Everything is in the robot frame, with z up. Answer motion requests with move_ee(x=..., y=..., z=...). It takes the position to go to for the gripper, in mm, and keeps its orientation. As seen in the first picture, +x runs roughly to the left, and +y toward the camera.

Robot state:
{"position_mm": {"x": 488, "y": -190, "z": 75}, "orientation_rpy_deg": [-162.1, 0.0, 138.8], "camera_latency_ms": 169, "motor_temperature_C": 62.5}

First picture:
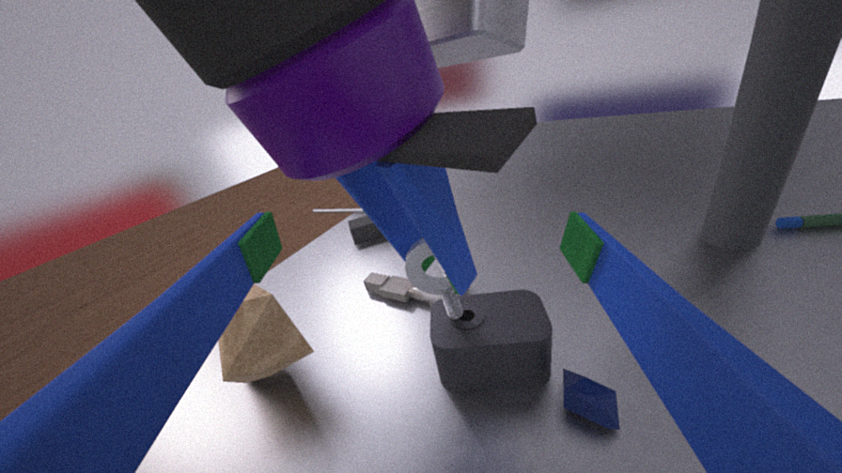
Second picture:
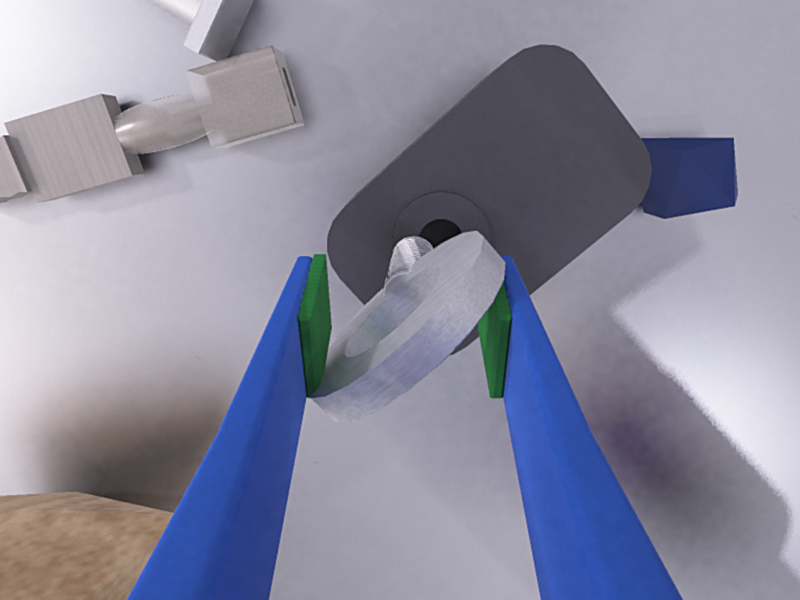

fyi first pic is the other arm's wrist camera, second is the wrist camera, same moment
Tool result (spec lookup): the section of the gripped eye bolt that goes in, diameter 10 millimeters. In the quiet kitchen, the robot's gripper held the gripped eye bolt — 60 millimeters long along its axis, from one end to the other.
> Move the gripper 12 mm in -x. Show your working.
Now at {"x": 488, "y": -190, "z": 75}
Move by {"x": -12, "y": 0, "z": 0}
x: 488 - 12 = 476
y: -190 + 0 = -190
z: 75 + 0 = 75
So: move_ee(x=476, y=-190, z=75)
